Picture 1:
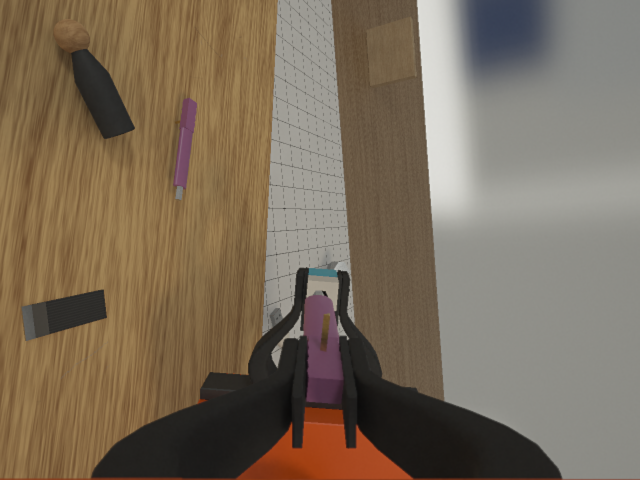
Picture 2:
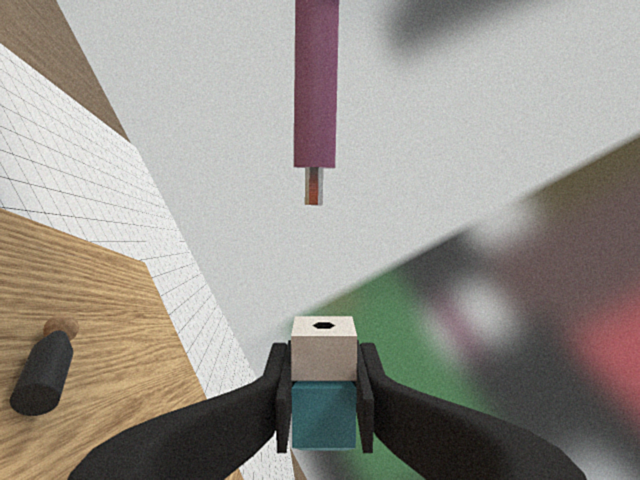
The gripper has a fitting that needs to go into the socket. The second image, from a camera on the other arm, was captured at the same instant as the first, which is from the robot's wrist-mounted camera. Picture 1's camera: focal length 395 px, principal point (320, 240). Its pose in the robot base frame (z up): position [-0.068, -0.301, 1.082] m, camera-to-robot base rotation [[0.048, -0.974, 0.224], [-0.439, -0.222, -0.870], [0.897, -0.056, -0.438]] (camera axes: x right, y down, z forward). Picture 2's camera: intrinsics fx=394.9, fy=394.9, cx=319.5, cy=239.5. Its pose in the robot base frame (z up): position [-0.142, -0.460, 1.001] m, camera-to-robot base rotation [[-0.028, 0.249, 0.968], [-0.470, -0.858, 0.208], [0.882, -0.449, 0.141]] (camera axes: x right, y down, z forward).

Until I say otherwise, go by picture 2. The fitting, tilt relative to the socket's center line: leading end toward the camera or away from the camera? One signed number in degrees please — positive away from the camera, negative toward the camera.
-1
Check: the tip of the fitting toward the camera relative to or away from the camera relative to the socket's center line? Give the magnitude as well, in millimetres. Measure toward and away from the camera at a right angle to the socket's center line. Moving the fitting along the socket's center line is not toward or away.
Away, 8 mm
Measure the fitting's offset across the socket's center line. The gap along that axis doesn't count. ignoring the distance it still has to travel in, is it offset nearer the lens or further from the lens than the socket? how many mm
further from the lens, 8 mm
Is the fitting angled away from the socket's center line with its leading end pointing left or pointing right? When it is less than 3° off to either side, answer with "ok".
ok
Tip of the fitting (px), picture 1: (318, 295)
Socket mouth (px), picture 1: (322, 295)
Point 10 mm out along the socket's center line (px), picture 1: (322, 302)
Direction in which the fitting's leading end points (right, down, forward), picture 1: [-0.02, -0.14, 0.99]
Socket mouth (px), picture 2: (323, 325)
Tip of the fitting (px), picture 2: (313, 205)
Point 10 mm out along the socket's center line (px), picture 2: (323, 281)
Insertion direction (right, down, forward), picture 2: [0.00, 0.99, 0.13]
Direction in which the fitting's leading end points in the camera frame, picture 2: [-0.02, 0.99, 0.11]
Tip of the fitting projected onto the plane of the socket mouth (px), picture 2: (313, 314)
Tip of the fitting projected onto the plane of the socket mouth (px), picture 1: (318, 277)
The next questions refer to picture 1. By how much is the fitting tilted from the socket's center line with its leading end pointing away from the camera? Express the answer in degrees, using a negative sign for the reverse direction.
1
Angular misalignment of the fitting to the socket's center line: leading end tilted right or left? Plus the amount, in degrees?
Left, 1°
